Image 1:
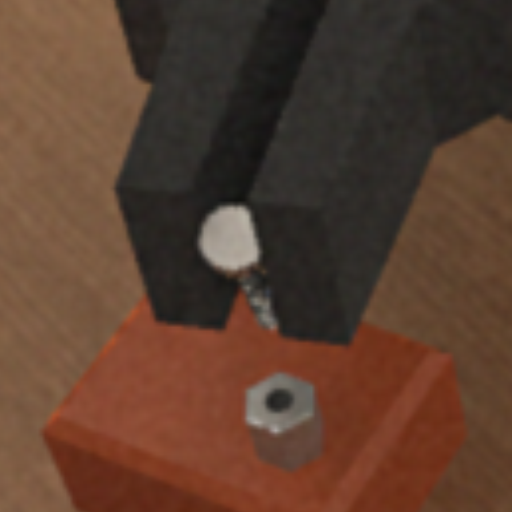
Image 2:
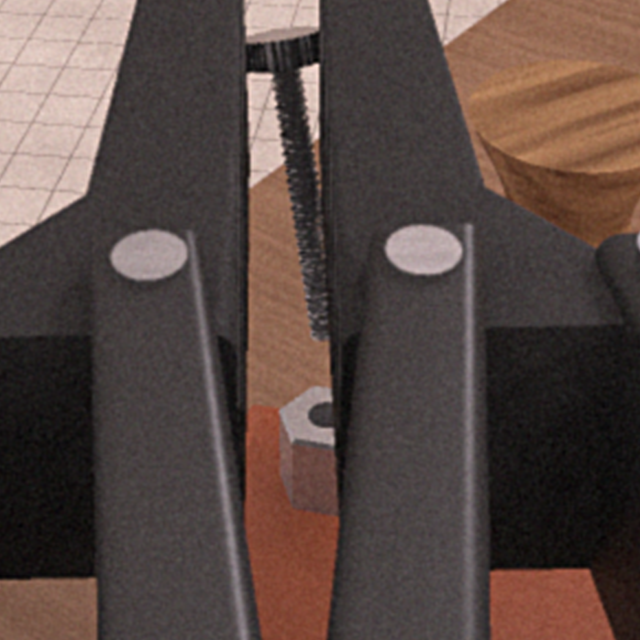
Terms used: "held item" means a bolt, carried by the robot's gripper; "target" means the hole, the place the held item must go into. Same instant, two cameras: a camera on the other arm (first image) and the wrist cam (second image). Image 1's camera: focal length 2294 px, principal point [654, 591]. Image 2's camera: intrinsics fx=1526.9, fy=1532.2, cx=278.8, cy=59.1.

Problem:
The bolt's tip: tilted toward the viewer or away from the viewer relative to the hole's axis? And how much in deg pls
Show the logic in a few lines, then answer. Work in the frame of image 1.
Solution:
If it were straight, the bolt would be seen about 41° from end-on
It's seen about 20° from end-on
Its top leans 41 - 20 = 21° toward the viewer, so its tip points away from the viewer
=> 21° away
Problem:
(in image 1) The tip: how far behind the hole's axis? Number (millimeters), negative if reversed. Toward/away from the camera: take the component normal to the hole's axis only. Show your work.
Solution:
Image 1: tip at [268, 317], hole at [279, 400]
Image 2: tip at [326, 336], hole at [326, 415]
Let g be the gap along the axis, d the offset away from image 1's camera, and s the offset to the right in image 1
s ≈ 1.6 mm
In image 1 it looks 9.7 mm out along the axis: 0.63 g + 0.78 d = 9.7
In image 2 it looks 6.8 mm out along the axis: 0.74 g - 0.58 d - 0.34 s = 6.8
Solving: g = 12.0 mm, d = 2.7 mm
=> 2.7
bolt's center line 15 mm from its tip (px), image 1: [250, 276]
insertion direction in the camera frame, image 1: [0.04, 0.54, 0.84]
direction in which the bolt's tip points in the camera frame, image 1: [-0.03, 0.20, 0.98]
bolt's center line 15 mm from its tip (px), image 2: [301, 173]
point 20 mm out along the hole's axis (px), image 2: [325, 242]
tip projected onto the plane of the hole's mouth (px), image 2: [327, 438]
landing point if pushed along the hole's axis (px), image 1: [286, 380]
